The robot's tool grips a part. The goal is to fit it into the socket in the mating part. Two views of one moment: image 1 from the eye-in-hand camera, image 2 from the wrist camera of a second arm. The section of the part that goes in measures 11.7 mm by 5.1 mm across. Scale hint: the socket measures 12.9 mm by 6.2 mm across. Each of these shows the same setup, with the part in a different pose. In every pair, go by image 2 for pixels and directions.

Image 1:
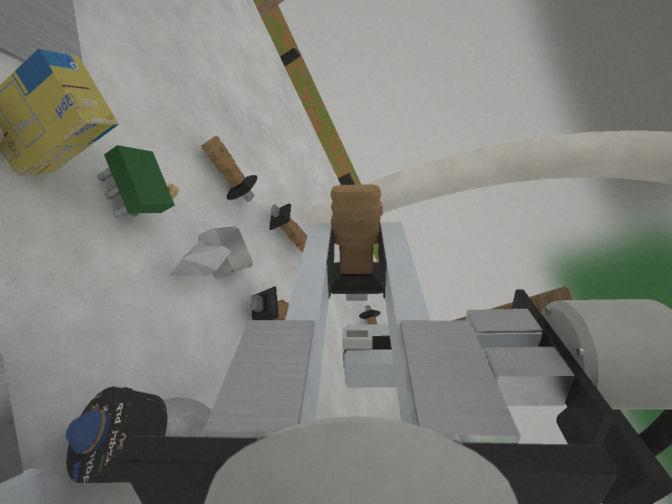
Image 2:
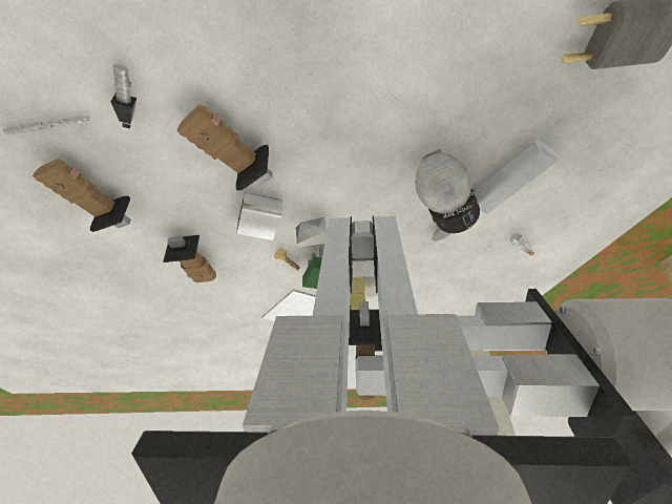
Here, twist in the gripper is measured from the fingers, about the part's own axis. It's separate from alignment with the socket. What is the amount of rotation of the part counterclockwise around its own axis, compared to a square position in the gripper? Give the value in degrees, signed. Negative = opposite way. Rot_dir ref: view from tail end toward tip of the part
0
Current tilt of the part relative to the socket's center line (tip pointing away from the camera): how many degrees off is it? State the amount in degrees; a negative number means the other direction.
0
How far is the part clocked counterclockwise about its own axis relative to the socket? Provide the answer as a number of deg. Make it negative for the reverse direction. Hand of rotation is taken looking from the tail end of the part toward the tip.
0
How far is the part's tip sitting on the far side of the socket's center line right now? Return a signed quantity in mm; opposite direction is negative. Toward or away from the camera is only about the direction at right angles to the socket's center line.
0
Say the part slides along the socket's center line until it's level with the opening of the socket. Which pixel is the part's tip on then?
(363, 268)
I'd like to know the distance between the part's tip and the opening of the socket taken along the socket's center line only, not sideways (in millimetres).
26 mm

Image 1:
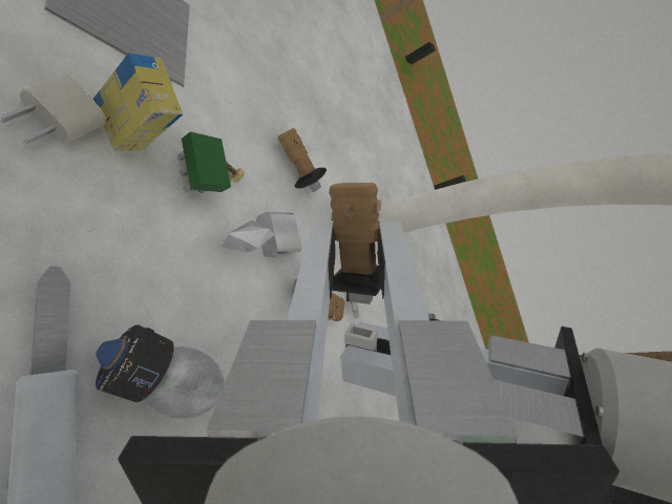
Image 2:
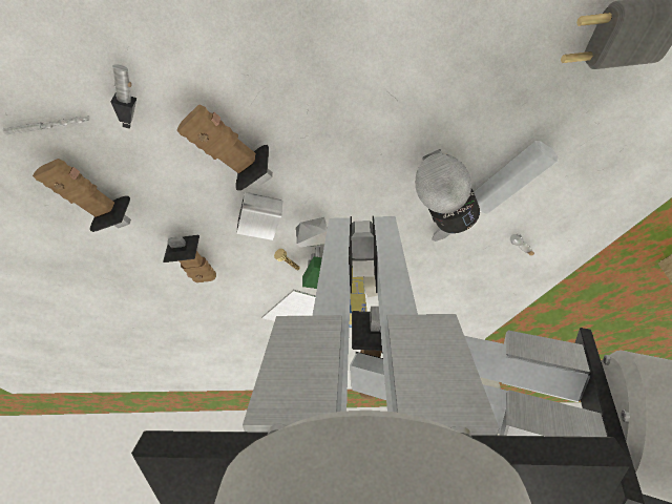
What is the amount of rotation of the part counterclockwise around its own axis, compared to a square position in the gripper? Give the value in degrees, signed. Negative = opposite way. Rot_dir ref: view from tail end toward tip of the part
-21
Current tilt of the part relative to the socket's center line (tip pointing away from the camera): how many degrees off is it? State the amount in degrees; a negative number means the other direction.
-5
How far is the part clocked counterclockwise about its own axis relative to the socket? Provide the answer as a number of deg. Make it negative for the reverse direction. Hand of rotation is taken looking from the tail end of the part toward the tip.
-1
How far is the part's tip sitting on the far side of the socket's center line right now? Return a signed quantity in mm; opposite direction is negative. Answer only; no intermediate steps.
-2
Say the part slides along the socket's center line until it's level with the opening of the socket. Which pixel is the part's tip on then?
(375, 270)
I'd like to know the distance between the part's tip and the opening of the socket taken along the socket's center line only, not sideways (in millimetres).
28 mm
